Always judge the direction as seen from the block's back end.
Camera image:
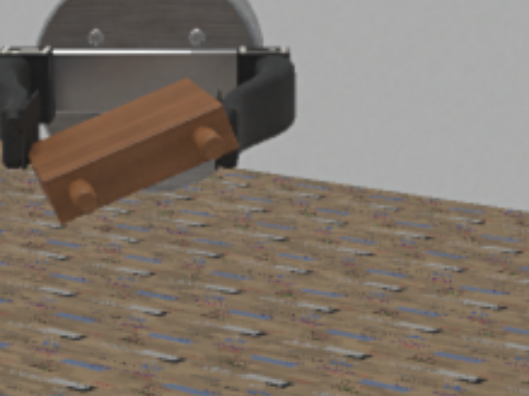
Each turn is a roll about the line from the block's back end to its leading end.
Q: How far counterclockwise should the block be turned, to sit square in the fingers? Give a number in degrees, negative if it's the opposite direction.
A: 21.4
